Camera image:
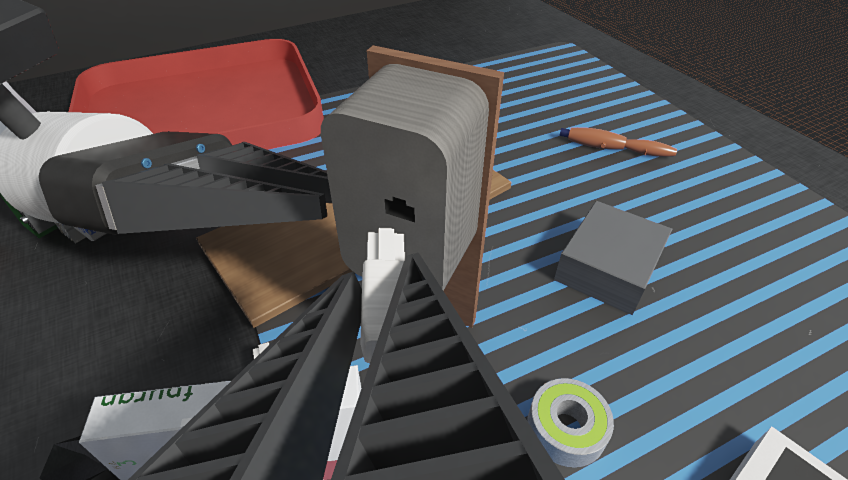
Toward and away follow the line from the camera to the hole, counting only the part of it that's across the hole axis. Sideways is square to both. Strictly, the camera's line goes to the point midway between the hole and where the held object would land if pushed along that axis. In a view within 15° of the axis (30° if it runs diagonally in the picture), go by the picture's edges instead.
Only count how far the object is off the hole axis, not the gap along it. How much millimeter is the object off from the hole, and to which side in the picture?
2.0 mm to the right

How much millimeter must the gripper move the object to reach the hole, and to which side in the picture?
2.0 mm to the left

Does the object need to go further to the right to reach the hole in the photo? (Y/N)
N

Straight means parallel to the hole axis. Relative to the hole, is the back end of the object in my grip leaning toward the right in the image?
Yes

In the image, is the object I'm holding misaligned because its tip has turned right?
No

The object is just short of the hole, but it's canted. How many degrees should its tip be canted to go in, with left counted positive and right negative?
-25°

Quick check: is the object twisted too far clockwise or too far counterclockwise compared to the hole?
clockwise

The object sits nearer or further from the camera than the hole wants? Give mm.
Nearer, 3.7 mm.
